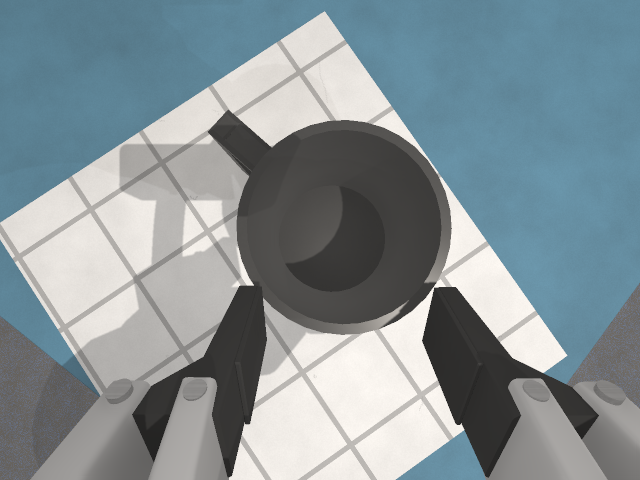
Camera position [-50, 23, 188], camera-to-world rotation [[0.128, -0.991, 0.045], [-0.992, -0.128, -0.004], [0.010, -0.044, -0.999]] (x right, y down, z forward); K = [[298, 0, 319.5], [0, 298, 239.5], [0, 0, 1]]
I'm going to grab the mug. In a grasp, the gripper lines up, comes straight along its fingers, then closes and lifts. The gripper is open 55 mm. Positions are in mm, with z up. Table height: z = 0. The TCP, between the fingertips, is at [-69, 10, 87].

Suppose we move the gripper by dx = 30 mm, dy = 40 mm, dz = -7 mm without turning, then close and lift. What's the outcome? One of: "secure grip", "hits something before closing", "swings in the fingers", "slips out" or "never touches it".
secure grip

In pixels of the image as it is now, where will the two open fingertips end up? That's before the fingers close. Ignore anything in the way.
[170, 214] and [321, 215]
